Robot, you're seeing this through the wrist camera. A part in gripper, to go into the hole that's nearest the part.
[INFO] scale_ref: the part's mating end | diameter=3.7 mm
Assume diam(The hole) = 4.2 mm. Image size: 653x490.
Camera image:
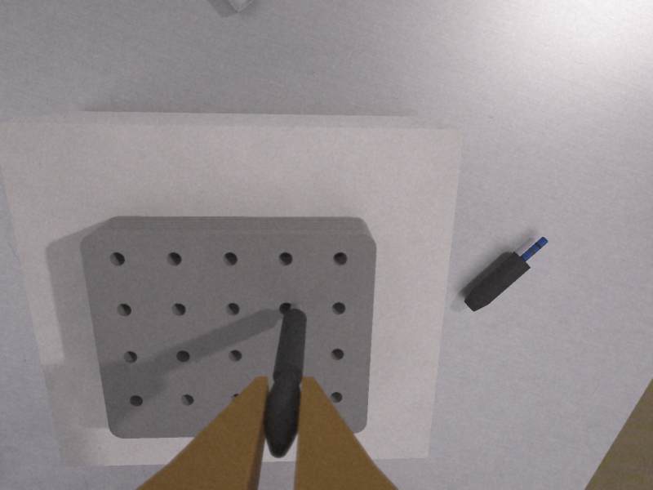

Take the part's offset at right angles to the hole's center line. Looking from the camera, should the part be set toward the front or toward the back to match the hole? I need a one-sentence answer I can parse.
It should be set toward the back.
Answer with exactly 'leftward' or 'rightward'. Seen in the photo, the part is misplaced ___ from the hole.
rightward
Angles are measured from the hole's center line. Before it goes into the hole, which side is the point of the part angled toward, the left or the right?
It's angled toward the right.
